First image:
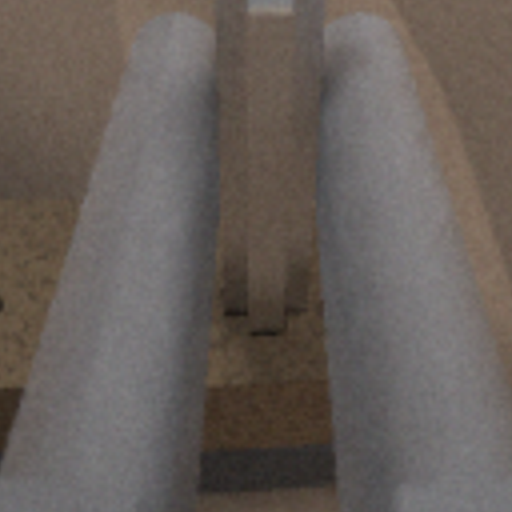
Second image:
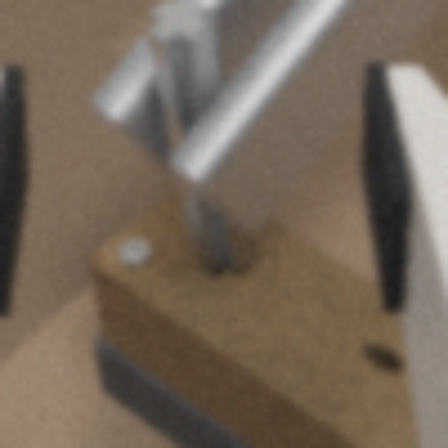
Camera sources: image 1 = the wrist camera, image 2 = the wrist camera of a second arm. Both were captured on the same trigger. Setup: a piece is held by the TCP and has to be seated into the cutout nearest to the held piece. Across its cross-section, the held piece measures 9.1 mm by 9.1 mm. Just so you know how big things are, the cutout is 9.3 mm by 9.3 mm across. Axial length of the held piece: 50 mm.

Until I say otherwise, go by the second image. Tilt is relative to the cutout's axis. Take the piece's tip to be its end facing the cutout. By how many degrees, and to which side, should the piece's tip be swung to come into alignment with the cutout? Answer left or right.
3 degrees, left
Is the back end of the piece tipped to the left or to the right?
left
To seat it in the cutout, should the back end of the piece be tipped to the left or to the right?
right
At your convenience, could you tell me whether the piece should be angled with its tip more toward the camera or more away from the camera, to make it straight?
Toward
